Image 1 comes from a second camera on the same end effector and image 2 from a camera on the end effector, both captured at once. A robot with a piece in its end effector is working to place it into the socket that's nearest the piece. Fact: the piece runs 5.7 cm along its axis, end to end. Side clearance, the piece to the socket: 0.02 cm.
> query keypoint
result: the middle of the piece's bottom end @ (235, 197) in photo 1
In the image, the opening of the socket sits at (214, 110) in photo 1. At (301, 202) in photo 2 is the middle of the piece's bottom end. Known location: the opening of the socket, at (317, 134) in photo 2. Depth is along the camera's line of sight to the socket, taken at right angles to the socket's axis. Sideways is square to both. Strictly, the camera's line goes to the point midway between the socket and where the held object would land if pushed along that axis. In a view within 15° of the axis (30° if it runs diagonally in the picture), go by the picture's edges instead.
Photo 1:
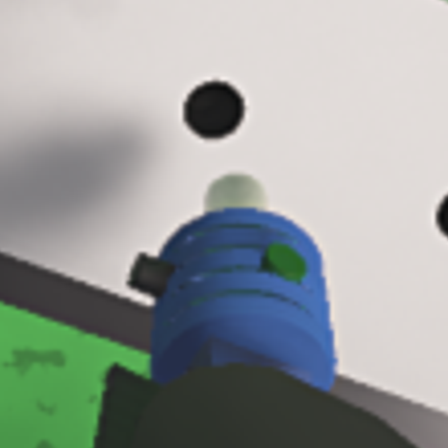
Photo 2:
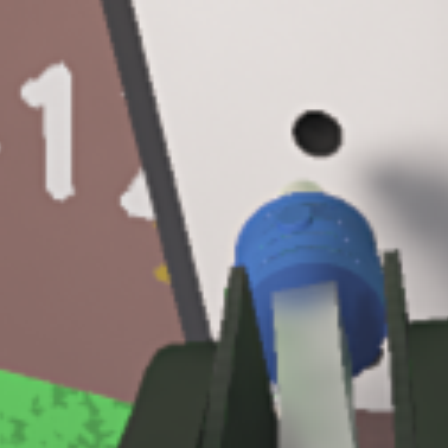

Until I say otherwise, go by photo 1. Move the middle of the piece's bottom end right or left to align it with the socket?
Right
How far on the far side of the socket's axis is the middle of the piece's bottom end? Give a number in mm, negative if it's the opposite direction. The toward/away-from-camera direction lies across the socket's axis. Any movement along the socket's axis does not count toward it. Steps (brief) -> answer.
Photo 1: tip at (235, 197), socket at (214, 110)
Photo 2: tip at (301, 202), socket at (317, 134)
Let g be the gap along the axis, d the offset away from photo 1's camera, and s the offset to the right in photo 1
s ≈ -1.5 mm
In photo 1 it looks 7.1 mm out along the axis: 0.36 g + 0.93 d + 0.02 s = 7.1
In photo 2 it looks 6.5 mm out along the axis: 0.5 g - 0.86 d - 0.09 s = 6.5
Solving: g = 15.6 mm, d = 1.6 mm
=> +1.6
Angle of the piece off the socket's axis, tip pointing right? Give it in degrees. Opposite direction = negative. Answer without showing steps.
+13
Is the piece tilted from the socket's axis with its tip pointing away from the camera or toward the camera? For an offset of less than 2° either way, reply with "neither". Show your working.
Tip at (235, 197)
10 mm back along its center line: (239, 282)
If it were straight, that would be at (260, 252)
The difference has a component of 21.0 px away from the camera
At about 12.28 px/mm, that's 21.0 / 12.28 = 1.7 mm
Its back end leans asin(1.7 / 10) = 10° that way, so its tip points toward the camera
=> Toward
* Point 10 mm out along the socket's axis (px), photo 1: (232, 148)
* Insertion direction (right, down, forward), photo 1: [-0.15, -0.24, 0.96]
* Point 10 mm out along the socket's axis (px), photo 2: (295, 178)
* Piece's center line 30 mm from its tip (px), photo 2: (320, 430)
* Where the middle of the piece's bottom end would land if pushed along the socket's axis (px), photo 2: (336, 130)
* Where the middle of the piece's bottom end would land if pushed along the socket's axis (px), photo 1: (207, 132)
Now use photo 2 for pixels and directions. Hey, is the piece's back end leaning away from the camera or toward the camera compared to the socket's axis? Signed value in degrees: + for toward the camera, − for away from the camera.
+8
